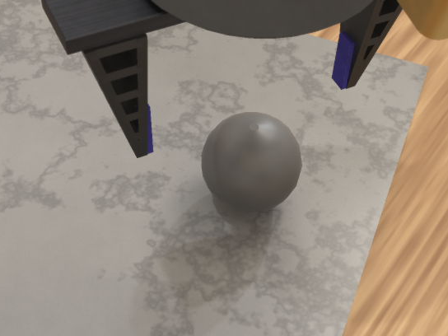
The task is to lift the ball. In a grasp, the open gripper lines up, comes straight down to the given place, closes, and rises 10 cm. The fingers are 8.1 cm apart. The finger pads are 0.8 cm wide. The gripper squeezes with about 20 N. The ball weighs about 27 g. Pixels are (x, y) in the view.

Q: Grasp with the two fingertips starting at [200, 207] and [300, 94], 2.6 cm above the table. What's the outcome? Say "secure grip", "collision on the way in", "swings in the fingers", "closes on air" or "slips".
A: secure grip
